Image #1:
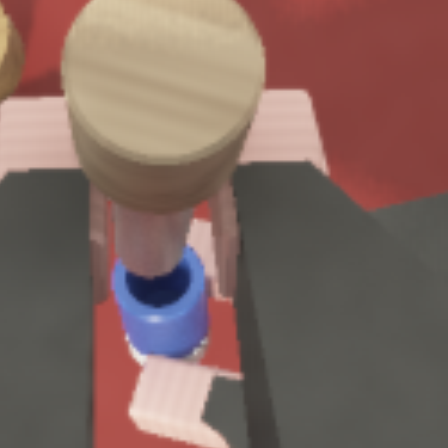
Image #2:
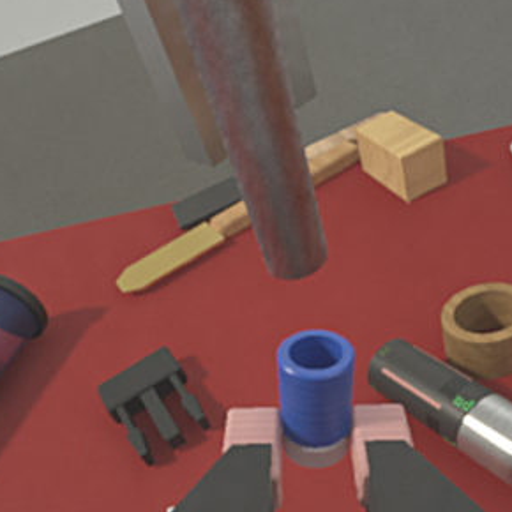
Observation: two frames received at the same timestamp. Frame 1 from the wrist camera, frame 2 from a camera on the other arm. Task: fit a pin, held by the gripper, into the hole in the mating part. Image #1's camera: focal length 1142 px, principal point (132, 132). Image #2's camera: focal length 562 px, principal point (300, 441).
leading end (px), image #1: (149, 241)
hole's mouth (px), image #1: (158, 276)
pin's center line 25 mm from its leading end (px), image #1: (153, 196)
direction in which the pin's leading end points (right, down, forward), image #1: [0.00, 0.28, 0.96]
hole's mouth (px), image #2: (315, 352)
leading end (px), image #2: (296, 258)
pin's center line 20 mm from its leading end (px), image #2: (258, 123)
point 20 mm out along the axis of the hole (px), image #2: (316, 243)
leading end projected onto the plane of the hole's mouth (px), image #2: (299, 356)
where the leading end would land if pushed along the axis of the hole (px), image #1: (160, 296)

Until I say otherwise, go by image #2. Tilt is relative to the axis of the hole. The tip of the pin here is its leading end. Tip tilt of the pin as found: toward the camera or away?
As found, the tip is tilted 9.8° away from the camera.

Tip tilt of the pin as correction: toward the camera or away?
As correction, the tip should be tilted 9.8° toward the camera.

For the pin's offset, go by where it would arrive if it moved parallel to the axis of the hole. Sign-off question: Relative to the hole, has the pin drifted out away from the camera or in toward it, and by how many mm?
In toward the camera, 1 mm

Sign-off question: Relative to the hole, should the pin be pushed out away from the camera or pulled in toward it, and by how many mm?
Out away from the camera, 1 mm

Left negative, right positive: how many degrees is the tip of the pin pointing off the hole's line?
11.7°
